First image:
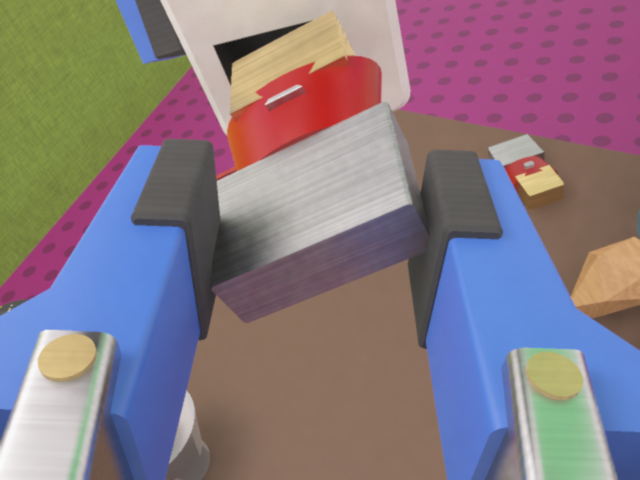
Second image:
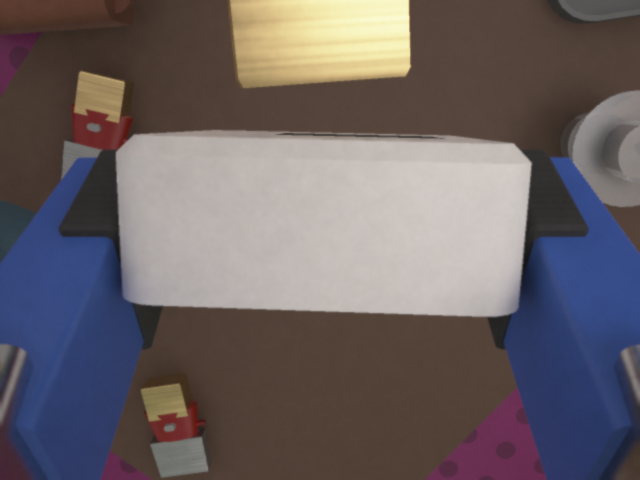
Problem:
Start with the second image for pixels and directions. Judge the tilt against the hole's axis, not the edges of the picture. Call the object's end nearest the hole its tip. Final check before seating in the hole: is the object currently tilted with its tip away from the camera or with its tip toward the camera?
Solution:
It is tilted with its tip 4° away from the camera.

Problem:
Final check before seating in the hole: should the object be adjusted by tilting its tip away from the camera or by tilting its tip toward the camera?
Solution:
It should be adjusted by tilting its tip 4° toward the camera.

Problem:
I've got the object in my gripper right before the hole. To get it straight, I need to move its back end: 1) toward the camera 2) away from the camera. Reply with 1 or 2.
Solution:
2

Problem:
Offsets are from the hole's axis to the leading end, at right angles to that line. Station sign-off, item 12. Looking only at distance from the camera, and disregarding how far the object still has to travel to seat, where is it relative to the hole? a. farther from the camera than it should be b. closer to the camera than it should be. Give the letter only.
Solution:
b

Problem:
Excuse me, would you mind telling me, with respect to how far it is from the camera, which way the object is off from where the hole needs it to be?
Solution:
Too near the camera

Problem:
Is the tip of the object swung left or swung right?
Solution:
It's swung right.

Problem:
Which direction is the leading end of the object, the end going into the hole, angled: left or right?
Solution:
right

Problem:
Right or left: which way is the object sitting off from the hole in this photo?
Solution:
left
